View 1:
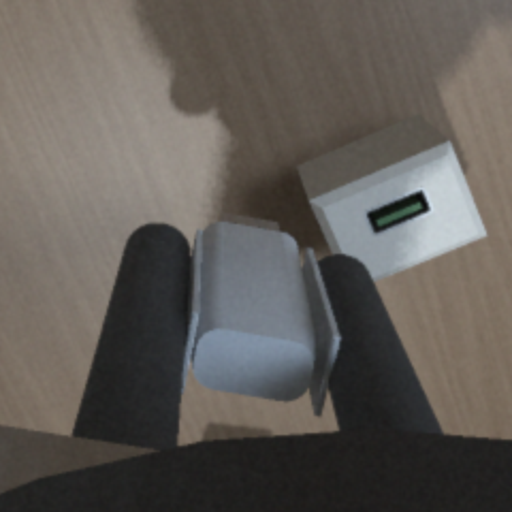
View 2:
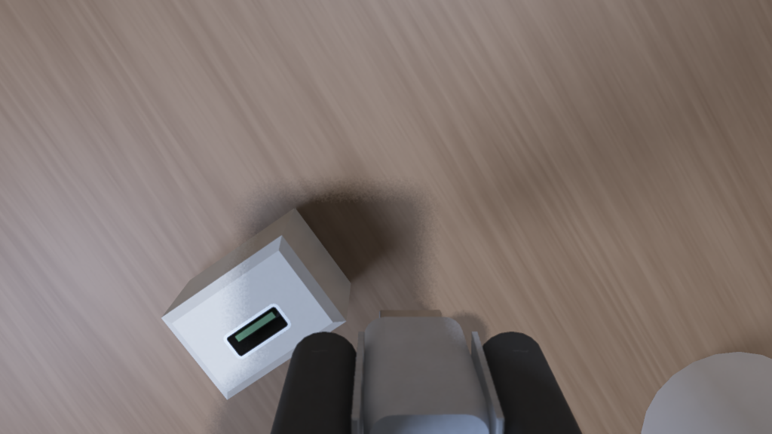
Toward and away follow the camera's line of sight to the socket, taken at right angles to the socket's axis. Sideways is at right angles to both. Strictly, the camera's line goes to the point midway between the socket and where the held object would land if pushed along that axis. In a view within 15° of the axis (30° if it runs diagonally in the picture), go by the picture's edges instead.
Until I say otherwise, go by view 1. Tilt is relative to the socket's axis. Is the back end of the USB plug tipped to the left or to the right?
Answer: left
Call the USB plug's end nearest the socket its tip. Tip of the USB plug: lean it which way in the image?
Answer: Left
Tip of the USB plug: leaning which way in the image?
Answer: Right
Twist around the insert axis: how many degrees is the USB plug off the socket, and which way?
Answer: 35°, clockwise
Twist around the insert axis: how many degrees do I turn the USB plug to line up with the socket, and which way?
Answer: 35°, counterclockwise
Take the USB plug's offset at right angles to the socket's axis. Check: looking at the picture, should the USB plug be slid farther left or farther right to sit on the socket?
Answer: Farther right
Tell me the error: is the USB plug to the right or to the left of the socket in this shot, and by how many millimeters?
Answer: To the left, 29.6 millimeters
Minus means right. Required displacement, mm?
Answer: -29.6 mm
